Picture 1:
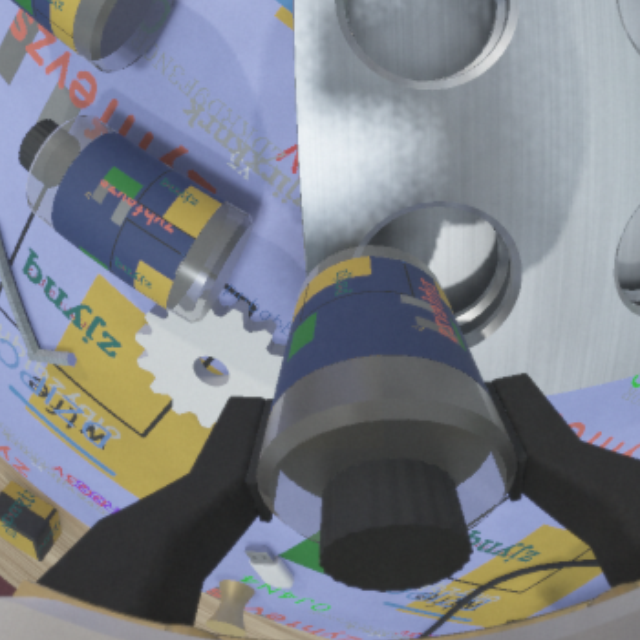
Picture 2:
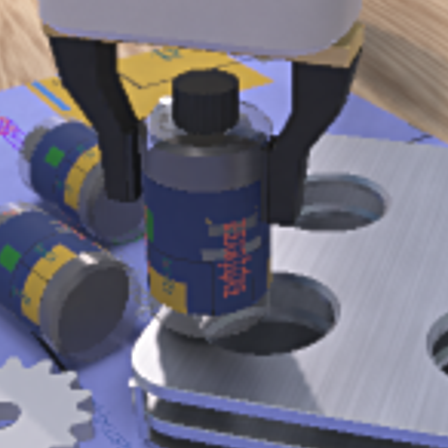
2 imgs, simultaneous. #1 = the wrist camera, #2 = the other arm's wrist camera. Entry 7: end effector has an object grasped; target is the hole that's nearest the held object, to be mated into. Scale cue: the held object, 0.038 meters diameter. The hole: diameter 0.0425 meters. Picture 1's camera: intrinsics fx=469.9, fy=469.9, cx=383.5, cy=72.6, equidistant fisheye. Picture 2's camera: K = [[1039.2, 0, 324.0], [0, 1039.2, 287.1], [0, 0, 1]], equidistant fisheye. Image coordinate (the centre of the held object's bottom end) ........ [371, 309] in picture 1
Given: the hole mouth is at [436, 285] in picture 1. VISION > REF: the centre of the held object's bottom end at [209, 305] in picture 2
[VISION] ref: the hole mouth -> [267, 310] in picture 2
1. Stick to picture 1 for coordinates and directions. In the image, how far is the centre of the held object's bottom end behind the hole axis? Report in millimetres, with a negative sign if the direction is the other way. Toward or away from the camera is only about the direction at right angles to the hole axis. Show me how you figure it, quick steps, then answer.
Picture 1: leading end at [371, 309], hole at [436, 285]
Picture 2: leading end at [209, 305], hole at [267, 310]
Let g be the gap along the axis, d the offset away from picture 1's camera, and s the offset to the right in picture 1
s ≈ -17.4 mm
In picture 1 it looks 2.0 mm out along the axis: 0.44 g + 0.89 d + 0.14 s = 2.0
In picture 2 it looks 2.6 mm out along the axis: 0.82 g - 0.55 d - 0.15 s = 2.6
Solving: g = 2.5 mm, d = 3.7 mm
Final answer: +3.7
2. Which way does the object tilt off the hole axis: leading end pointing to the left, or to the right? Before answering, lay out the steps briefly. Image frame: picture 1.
Leading end at [371, 309]
50 mm back along its center line: [383, 439]
If it were straight, that would be at [366, 441]
The difference has a component of 16.5 px to the right
At about 6.08 px/mm, that's 16.5 / 6.08 = 2.7 mm
Its back end leans asin(2.7 / 50) = 3° that way, so its leading end points to the left
Final answer: left
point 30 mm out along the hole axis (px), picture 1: [452, 344]
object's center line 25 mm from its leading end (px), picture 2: [208, 237]
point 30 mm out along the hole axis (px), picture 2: [262, 228]
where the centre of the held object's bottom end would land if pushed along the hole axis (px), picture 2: [210, 312]
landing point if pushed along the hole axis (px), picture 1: [371, 305]
